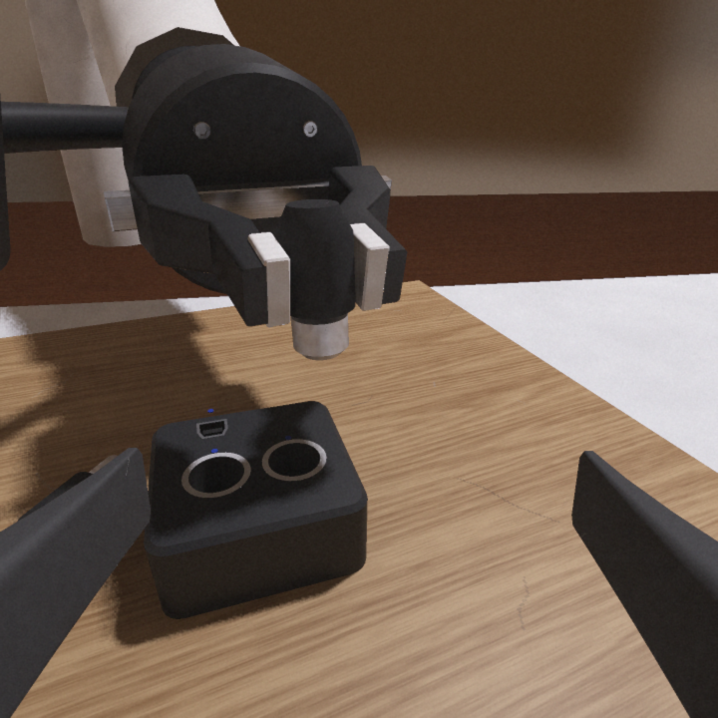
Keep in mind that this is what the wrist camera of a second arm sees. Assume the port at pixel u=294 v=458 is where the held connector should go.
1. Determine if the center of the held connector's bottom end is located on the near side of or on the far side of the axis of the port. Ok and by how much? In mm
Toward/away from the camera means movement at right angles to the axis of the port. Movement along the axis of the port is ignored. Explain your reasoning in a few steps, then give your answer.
Tip at [321, 351], port at [294, 458]
Gap along the axis ≈ 35.5 mm
Pushed straight in, it lands at [324, 449]
Its miss has a component of 7.0 px to the far side
Scale that way ≈ 2.02 px/mm
Offset = 7.0 / 2.02 = 3.5 mm
=> far side, 3.5 mm

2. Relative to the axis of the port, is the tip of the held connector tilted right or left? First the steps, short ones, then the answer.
Tip at [321, 351]
30 mm back along its center line: [315, 247]
If it were straight, that would be at [318, 248]
The difference has a component of 3.3 px left
At about 3.88 px/mm, that's 3.3 / 3.88 = 0.9 mm
Its top leans asin(0.9 / 30) = 2° that way, so its tip points right
=> right

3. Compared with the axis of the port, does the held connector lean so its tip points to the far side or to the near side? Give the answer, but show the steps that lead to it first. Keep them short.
If it were straight, the held connector would be seen about 63° from end-on
It's seen about 64° from end-on
Its top leans 64 - 63 = 1° to the far side, so its tip points to the near side
=> near side

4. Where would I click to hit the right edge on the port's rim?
[320, 457]

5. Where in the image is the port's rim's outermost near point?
[294, 476]

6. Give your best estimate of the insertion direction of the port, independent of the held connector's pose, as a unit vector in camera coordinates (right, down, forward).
[-0.02, 0.88, 0.48]
